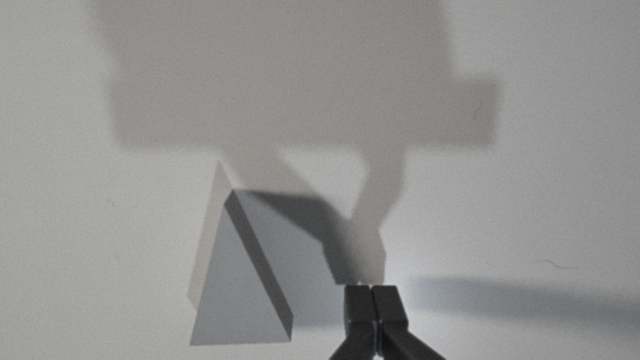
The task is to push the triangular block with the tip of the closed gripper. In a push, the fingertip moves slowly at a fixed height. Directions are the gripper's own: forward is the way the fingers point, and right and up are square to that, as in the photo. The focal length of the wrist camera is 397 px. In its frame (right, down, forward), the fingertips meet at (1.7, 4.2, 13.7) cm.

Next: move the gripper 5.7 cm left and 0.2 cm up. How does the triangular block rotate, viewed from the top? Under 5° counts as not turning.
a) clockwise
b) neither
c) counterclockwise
a

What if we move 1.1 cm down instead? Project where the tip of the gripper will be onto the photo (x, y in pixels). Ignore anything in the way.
(368, 329)

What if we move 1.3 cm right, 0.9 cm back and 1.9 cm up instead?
(417, 266)
